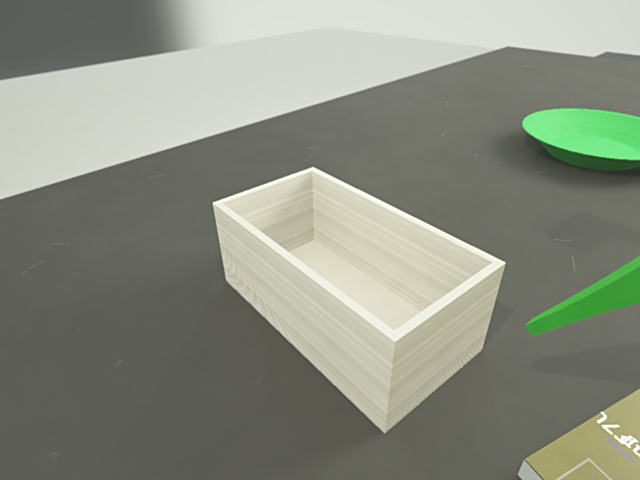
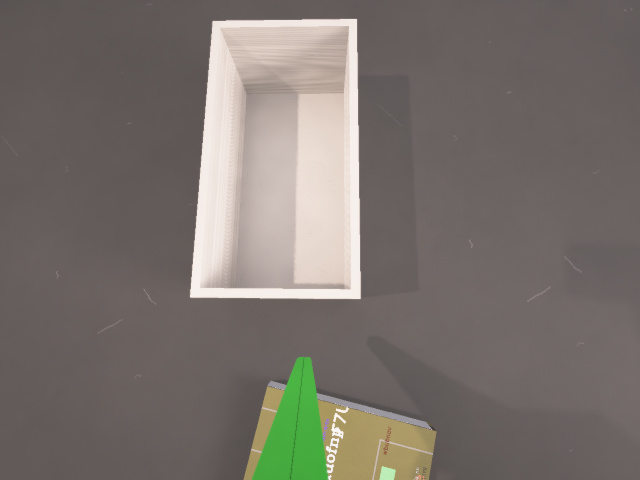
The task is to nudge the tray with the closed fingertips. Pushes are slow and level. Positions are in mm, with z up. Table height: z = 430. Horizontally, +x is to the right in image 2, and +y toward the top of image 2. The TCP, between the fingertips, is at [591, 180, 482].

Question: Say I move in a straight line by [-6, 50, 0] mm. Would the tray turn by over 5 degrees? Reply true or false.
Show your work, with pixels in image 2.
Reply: The push goes from [304, 360] to [293, 245].
In image 2, it goes mostly up.
The center of mass is at [288, 175]. Projected to the push's height, it's at [281, 152].
The push's line passes through the center of mass.
Pushing up, through the center of mass, slides it with almost no turn.
Answer: false

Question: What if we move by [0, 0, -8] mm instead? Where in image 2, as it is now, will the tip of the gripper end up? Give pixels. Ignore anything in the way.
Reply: [305, 357]

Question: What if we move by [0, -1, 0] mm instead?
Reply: [304, 362]

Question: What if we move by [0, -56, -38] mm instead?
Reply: [308, 462]

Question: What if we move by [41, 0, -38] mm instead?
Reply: [384, 348]
